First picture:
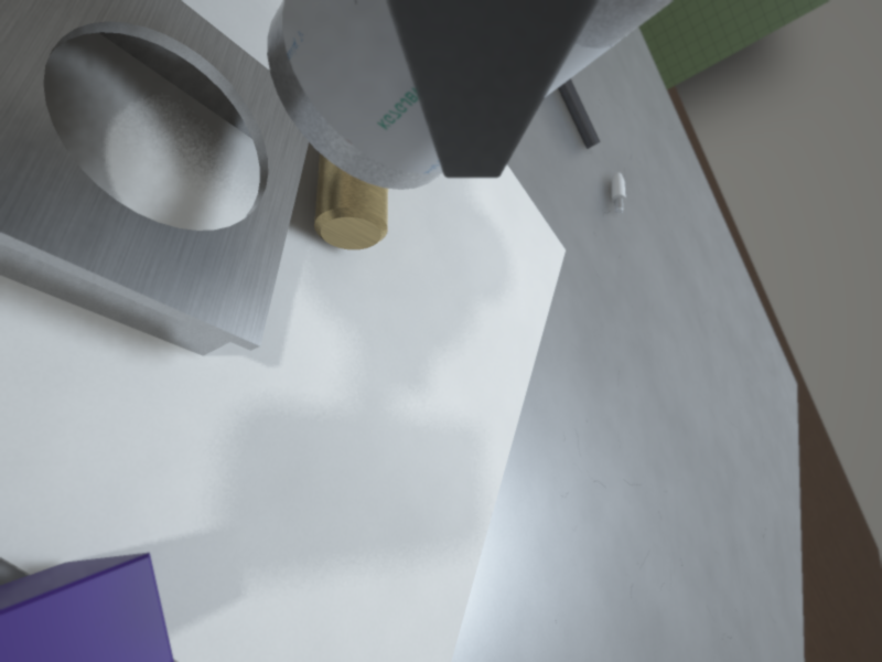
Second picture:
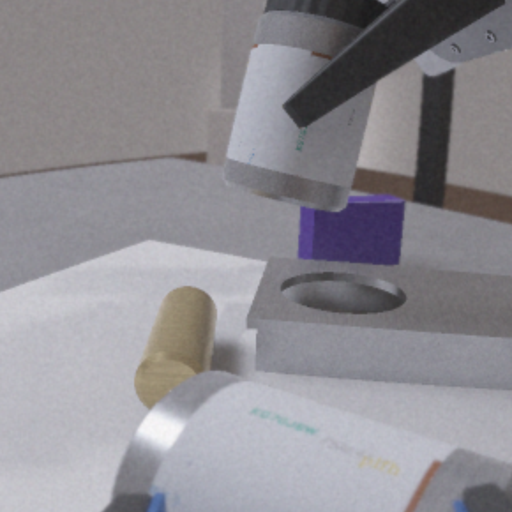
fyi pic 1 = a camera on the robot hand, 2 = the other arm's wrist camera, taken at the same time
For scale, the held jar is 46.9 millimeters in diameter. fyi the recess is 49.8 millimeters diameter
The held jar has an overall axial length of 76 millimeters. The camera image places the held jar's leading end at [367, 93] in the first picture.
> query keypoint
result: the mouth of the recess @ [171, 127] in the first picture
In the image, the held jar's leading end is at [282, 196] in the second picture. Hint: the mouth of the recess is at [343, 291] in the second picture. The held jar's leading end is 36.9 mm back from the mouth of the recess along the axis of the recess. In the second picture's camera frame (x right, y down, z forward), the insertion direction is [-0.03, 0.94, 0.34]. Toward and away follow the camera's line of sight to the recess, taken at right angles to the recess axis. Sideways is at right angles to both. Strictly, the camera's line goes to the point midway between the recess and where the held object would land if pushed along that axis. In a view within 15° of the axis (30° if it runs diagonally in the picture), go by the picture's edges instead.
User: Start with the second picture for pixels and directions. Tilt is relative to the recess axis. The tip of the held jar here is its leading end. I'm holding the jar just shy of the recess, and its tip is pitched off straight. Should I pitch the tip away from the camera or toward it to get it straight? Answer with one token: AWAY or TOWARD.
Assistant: AWAY
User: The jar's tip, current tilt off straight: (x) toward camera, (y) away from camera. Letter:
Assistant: x
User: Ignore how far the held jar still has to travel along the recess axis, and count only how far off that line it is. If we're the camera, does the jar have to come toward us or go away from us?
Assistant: away from us
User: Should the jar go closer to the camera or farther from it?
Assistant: Farther
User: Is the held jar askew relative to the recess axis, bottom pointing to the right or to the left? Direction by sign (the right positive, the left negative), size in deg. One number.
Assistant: -10
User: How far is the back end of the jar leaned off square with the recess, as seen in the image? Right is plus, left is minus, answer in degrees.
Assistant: 10°
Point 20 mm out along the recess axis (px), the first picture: [216, 78]
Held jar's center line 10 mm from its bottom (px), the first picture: [391, 67]
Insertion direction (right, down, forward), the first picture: [-0.74, 0.28, 0.61]
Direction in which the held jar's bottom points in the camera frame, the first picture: [-0.60, 0.25, 0.76]
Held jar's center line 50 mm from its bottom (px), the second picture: [314, 64]
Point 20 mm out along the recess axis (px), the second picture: [347, 241]
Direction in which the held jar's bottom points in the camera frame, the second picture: [-0.23, 0.94, 0.24]
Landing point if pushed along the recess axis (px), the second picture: [278, 291]
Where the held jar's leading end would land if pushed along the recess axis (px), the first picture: [272, 169]
